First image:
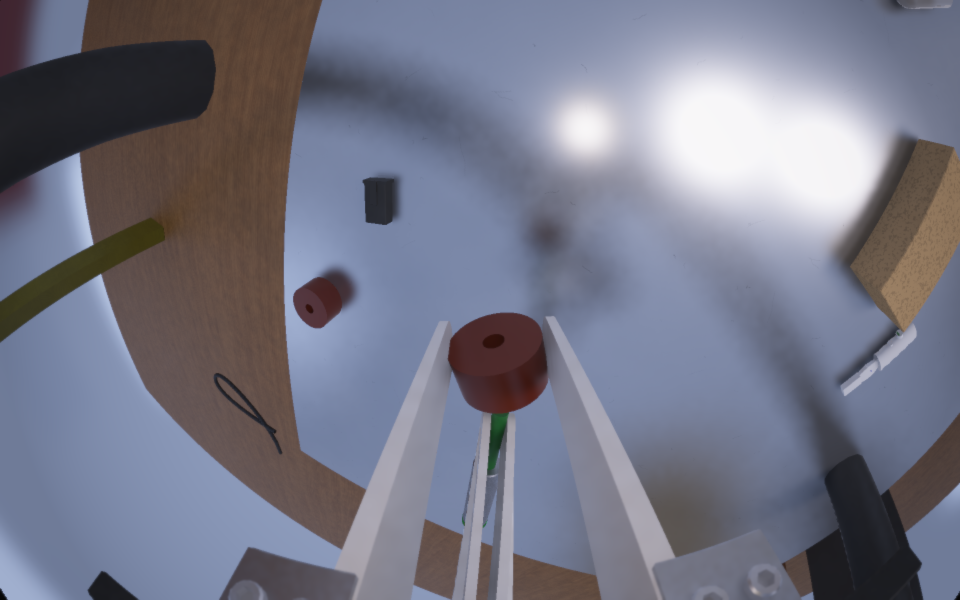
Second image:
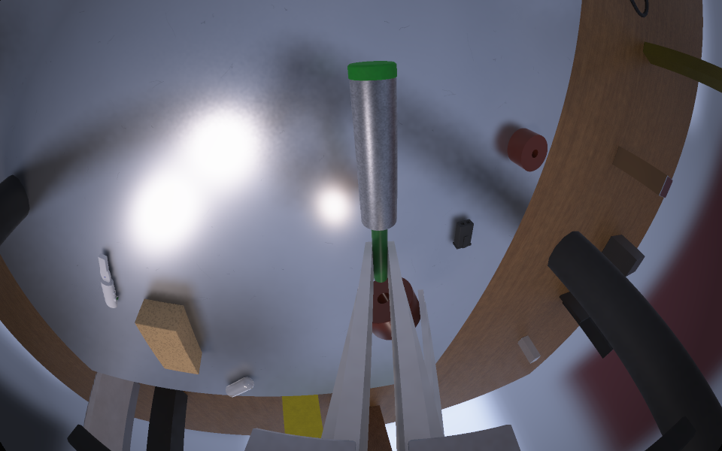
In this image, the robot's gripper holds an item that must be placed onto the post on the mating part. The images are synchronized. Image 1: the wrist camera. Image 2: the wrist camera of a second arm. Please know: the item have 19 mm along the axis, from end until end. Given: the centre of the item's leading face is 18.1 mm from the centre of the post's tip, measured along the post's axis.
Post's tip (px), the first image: (500, 410)
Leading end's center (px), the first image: (504, 379)
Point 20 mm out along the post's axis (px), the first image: (509, 374)
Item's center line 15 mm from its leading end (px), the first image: (496, 350)
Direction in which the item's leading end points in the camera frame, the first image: [0.24, 0.84, 0.49]
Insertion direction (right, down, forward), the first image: [-0.12, 0.89, 0.43]
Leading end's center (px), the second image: (383, 298)
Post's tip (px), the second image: (380, 277)
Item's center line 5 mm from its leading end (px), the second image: (386, 303)
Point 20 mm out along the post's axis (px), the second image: (381, 298)
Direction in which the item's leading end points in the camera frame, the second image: [-0.41, -0.77, -0.49]
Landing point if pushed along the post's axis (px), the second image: (383, 278)
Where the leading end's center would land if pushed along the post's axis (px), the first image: (497, 412)

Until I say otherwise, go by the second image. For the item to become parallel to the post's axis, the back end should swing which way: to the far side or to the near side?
Far side

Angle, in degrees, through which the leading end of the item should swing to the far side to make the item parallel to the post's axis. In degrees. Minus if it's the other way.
-5.5

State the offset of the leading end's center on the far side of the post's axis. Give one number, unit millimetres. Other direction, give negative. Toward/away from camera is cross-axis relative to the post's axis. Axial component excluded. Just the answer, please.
-1.0

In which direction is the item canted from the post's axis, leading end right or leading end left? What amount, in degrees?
Left, 20.6°

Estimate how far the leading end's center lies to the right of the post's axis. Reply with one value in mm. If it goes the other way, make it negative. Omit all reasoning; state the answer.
1.5

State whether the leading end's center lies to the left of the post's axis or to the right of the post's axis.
Right

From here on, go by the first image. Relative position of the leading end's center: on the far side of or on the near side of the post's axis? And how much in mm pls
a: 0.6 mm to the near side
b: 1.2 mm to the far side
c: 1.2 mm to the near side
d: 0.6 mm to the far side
c

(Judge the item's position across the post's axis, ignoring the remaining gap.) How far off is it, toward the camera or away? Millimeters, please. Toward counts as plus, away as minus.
+1.2 mm
